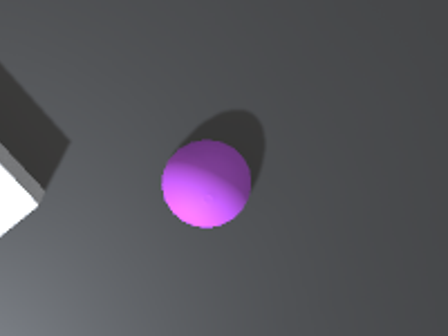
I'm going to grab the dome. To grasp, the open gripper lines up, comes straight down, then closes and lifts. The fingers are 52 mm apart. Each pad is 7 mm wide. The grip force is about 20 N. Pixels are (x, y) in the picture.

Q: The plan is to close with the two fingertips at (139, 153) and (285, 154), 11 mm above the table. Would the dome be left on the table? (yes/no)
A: yes
